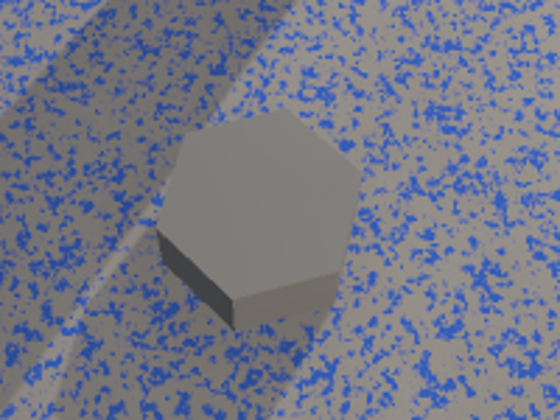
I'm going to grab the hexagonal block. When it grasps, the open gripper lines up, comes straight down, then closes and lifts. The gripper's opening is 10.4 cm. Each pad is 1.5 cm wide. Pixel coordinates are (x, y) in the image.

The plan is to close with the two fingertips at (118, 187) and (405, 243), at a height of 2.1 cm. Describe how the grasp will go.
It's held firmly, and lifts cleanly.
